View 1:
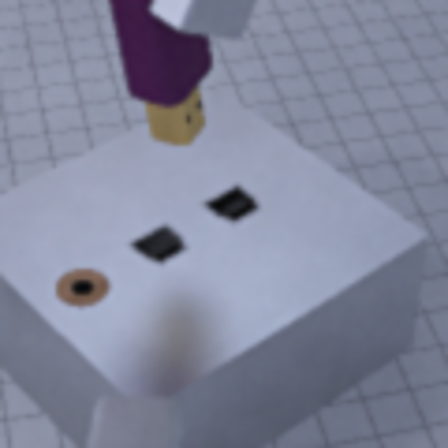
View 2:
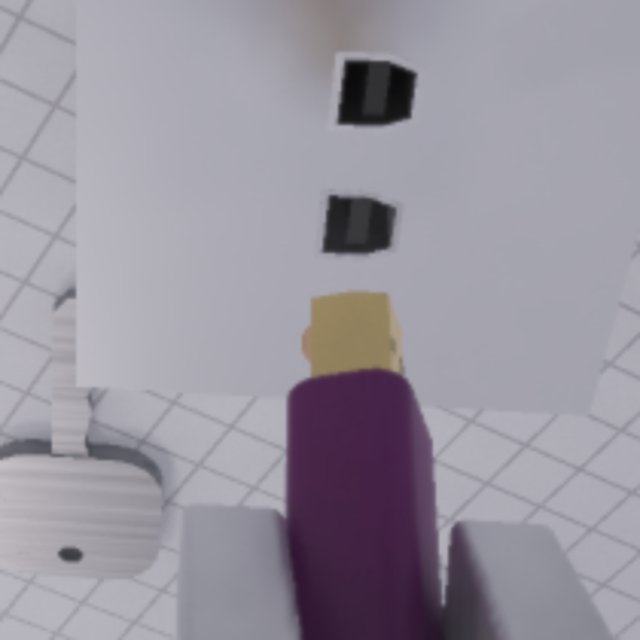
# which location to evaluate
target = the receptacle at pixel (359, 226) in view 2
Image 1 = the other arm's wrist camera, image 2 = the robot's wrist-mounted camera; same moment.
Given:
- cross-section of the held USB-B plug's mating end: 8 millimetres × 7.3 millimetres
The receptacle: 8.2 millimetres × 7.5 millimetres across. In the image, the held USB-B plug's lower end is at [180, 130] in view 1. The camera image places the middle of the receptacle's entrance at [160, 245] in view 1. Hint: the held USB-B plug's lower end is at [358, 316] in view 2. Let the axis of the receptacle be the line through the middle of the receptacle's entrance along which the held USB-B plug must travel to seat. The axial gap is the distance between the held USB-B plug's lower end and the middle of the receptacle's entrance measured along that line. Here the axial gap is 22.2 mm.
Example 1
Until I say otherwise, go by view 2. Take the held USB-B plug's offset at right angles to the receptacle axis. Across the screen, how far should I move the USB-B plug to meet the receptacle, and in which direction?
0.8 mm to the right

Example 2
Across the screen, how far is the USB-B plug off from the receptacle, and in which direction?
0.8 mm to the left

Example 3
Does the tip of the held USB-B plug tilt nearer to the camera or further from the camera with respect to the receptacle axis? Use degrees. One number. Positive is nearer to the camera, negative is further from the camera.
8

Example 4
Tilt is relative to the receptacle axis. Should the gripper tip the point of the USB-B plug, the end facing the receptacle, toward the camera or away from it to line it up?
Away from it

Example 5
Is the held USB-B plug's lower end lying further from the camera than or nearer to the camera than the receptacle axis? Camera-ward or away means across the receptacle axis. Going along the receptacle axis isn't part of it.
Nearer

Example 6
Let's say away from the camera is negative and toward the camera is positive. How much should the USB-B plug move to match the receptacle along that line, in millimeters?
-7.0 mm

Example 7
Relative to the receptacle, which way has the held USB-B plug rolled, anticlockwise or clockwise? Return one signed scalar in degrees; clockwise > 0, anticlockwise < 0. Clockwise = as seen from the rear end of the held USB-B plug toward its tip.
-20

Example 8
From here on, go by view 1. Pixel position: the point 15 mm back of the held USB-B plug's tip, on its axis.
[168, 65]

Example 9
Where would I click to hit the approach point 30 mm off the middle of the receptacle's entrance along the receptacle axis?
[155, 115]

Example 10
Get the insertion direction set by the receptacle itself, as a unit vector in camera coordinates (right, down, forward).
[0.03, 0.80, 0.60]

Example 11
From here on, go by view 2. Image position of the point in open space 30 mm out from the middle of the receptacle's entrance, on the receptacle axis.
[375, 425]

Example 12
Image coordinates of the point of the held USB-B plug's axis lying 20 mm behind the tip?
[362, 491]

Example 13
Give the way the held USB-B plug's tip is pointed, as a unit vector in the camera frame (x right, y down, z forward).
[0.08, -0.70, 0.71]

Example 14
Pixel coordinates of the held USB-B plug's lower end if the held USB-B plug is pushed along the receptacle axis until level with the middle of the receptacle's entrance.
[347, 176]

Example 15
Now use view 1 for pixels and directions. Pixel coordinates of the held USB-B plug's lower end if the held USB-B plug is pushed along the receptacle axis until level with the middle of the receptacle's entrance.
[182, 224]

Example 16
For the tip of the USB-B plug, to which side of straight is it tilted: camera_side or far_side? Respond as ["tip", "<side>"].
["tip", "far_side"]

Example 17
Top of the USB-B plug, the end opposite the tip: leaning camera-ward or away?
Camera-ward

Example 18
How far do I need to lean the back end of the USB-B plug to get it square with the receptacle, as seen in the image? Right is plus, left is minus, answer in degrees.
7°
